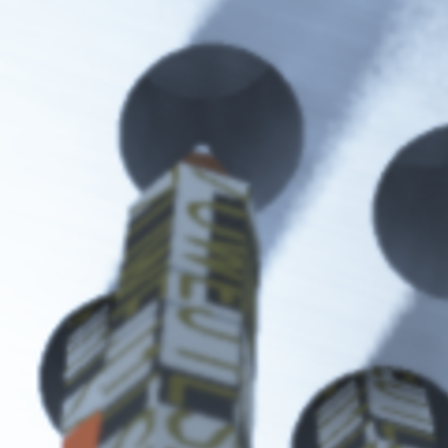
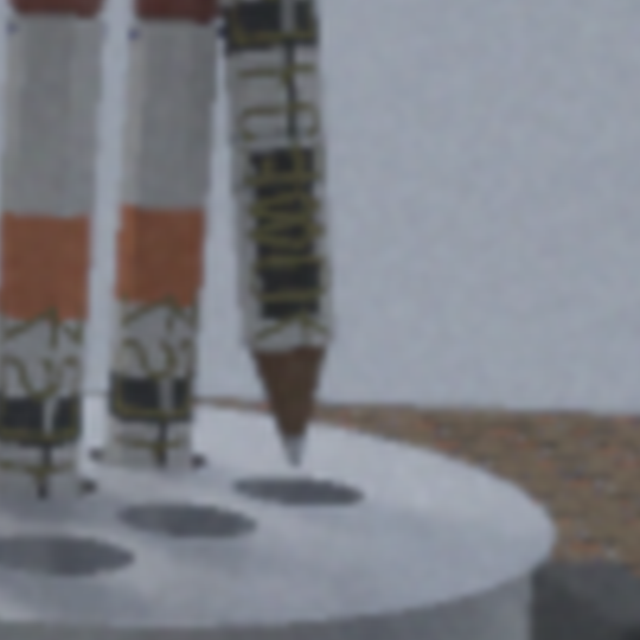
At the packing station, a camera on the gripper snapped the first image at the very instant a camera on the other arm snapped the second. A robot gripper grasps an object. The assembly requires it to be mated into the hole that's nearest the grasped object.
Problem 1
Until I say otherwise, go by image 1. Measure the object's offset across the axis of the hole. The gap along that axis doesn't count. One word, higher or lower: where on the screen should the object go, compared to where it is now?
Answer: higher
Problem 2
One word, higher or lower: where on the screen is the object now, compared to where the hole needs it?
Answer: lower
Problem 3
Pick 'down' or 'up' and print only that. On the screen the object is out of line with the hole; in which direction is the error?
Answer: down
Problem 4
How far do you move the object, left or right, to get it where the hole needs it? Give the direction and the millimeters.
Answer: 1 mm right
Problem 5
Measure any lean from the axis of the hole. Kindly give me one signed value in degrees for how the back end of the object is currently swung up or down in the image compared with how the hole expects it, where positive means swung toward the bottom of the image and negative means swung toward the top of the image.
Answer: +9°
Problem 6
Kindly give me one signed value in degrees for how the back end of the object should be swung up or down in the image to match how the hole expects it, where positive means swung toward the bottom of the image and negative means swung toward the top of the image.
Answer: -9°
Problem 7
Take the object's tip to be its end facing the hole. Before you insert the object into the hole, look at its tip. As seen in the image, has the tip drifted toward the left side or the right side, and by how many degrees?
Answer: The right side, 3 degrees
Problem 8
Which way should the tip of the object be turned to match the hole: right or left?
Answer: Left
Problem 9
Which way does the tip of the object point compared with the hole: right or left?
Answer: Right
